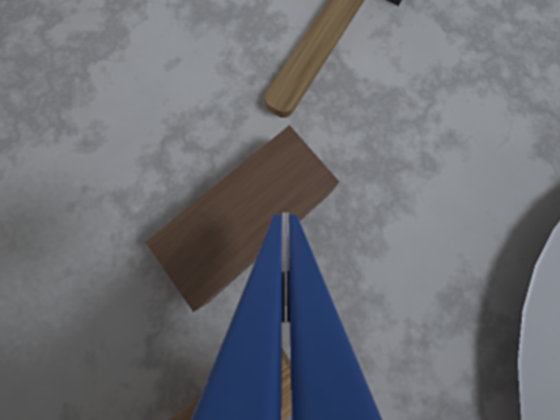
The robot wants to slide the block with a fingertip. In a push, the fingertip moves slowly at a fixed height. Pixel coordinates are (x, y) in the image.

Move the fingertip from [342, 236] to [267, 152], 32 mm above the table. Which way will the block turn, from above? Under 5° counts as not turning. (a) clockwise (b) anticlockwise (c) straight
b
